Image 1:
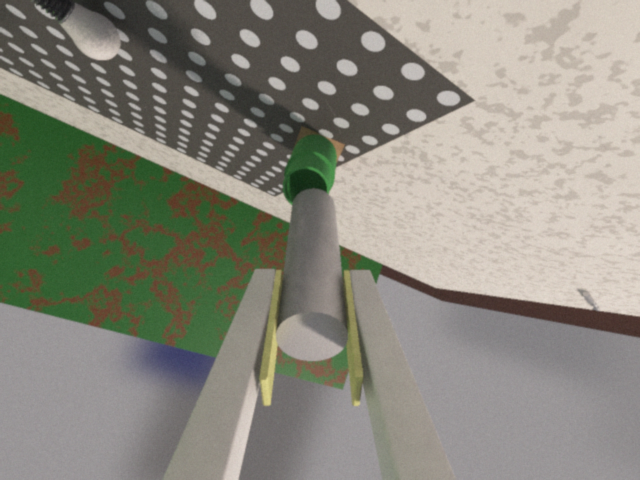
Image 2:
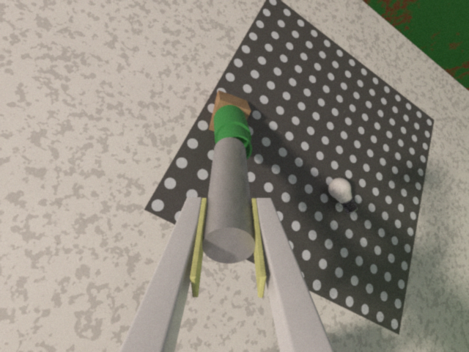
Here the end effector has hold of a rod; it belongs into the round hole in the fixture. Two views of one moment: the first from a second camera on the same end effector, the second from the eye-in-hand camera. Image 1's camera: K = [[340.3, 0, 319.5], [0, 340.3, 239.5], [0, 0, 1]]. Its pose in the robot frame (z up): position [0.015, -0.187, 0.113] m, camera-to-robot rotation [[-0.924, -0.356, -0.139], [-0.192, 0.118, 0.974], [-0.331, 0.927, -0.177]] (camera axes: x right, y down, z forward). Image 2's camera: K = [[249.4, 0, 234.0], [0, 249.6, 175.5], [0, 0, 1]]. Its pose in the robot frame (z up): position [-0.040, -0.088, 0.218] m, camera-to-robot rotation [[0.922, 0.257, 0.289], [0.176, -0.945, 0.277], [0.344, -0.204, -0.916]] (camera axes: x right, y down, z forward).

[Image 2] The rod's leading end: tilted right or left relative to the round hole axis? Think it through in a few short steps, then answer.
Leading end at (229, 151)
50 mm back along its center line: (229, 200)
If it were straight, that would be at (237, 203)
The difference has a component of 7.8 px left
At about 2.06 px/mm, that's 7.8 / 2.06 = 3.8 mm
Its tail end leans asin(3.8 / 50) = 4° that way, so its leading end points right
So: right

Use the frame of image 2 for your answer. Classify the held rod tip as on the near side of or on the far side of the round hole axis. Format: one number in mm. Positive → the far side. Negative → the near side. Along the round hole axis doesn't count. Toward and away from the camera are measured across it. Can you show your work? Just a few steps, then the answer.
Image 2: leading end at (229, 151), round hole at (235, 150)
Image 1: leading end at (313, 208), round hole at (305, 189)
Let g be the gap along the axis, d the offset away from image 2's camera, and s the offset to the right in image 2
s ≈ -3.9 mm
In image 2 it looks 0.2 mm out along the axis: 0.5 g + 0.86 d + 0.02 s = 0.2
In image 1 it looks 7.8 mm out along the axis: 0.4 g - 0.84 d + 0.37 s = 7.8
Solving: g = 10.7 mm, d = -5.9 mm
So: -5.9

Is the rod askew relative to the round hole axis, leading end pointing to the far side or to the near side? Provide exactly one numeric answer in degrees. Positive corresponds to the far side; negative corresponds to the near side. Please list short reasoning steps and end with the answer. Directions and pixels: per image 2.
Leading end at (229, 151)
50 mm back along its center line: (229, 200)
If it were straight, that would be at (237, 203)
The difference has a component of 3.8 px to the near side
At about 1.54 px/mm, that's 3.8 / 1.54 = 2.5 mm
Its tail end leans asin(2.5 / 50) = 3° that way, so its leading end points to the far side
So: +3
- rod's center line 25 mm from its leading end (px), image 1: (313, 236)
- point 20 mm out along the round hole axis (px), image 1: (301, 206)
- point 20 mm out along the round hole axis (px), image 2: (238, 166)
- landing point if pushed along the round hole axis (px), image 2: (228, 144)
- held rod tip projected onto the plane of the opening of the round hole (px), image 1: (315, 199)

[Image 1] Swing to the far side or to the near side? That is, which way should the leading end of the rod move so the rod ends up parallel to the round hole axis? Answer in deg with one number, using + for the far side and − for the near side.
+1

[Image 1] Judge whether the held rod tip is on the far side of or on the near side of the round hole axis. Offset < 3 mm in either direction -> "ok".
far side

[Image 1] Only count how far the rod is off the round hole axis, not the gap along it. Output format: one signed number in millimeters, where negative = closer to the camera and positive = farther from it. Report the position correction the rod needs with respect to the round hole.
-4.0
